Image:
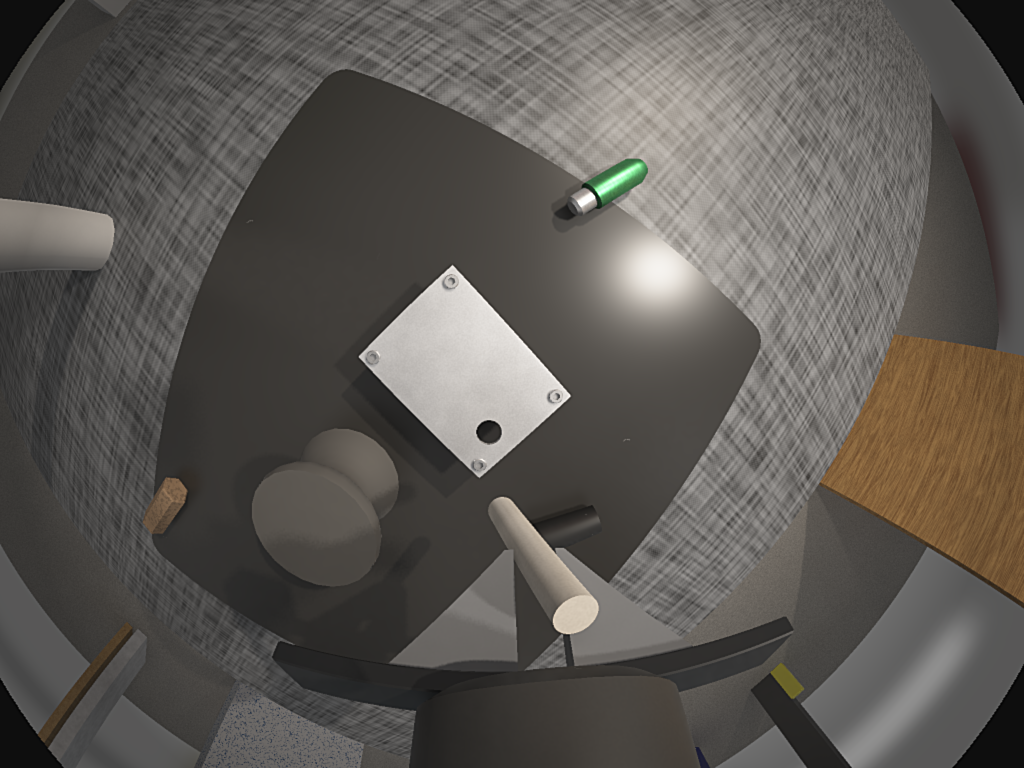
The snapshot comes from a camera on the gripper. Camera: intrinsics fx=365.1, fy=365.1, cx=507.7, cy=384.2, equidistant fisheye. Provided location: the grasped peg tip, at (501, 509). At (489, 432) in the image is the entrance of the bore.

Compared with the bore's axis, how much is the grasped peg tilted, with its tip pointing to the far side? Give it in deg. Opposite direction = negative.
8
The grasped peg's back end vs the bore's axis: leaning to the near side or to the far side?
near side
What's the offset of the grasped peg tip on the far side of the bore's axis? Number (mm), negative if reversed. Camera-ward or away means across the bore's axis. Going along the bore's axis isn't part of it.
22.4
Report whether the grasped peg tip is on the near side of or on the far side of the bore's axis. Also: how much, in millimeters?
22.4 mm to the far side
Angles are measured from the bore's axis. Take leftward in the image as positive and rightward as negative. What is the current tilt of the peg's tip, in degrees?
9°
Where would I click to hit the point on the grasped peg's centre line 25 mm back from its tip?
(517, 533)
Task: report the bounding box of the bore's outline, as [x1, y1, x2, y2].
[476, 420, 502, 444]
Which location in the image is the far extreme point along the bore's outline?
(491, 444)
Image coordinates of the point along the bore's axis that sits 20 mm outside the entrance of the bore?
(491, 446)
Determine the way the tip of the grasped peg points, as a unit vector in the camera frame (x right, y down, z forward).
[-0.24, -0.01, 0.97]
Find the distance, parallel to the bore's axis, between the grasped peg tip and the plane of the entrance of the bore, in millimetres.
37.1 mm
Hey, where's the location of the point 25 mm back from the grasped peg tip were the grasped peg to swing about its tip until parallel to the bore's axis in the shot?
(507, 544)
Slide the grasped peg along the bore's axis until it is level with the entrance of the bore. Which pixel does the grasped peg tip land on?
(495, 473)
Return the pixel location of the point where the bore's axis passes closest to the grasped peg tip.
(494, 461)
